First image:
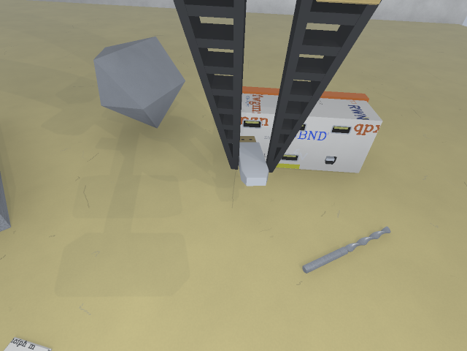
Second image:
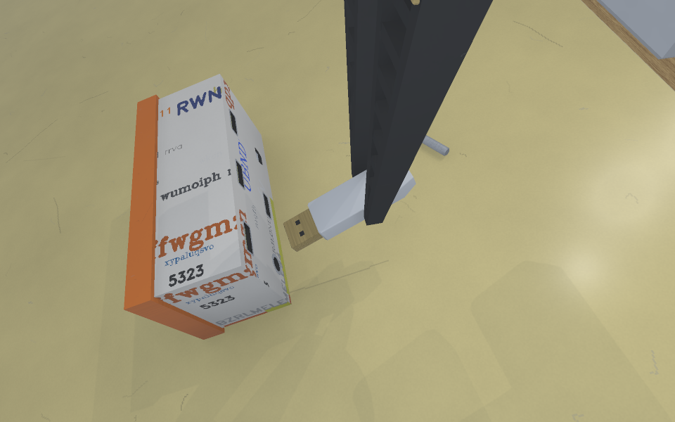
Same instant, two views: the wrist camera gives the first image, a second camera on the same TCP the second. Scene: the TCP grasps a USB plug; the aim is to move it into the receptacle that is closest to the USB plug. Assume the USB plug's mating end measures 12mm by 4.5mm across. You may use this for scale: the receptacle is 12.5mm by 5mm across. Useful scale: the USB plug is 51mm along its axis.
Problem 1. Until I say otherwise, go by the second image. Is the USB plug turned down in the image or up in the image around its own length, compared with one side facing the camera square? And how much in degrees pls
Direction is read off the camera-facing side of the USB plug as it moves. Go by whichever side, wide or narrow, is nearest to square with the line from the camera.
34 degrees up
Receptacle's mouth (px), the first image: [252, 124]
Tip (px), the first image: [245, 138]
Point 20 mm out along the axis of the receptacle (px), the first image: [251, 138]
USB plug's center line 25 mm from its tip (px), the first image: [250, 156]
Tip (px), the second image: [289, 237]
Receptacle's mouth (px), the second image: [248, 238]
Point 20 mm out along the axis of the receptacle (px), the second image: [296, 220]
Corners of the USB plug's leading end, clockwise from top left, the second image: [282, 222], [288, 227], [296, 252], [291, 248]
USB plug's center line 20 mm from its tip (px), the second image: [335, 211]
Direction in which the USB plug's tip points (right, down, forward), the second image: [-0.86, 0.49, 0.12]
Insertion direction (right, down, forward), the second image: [-0.93, 0.34, 0.11]
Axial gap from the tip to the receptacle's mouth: 0.015 m
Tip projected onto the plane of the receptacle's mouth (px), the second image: [253, 250]
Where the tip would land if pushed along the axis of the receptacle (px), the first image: [246, 127]
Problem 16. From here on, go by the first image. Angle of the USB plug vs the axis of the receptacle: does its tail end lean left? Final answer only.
No
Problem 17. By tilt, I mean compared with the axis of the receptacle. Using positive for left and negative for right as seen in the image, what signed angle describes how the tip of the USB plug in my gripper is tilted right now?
8°
